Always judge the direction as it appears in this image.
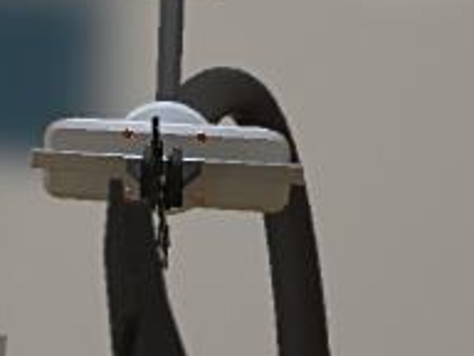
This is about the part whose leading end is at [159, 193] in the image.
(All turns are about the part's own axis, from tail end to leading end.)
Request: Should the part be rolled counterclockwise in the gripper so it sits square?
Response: no
